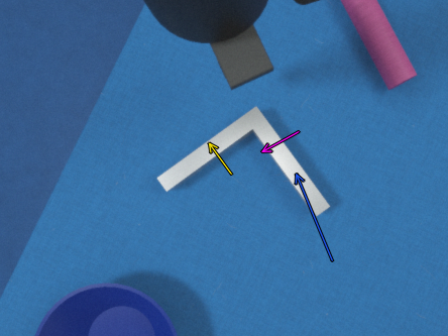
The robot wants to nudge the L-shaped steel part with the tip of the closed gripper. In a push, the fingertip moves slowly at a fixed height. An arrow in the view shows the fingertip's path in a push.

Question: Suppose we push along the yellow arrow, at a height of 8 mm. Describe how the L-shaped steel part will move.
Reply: It slides, and turns clockwise by about 15° (seen from above).
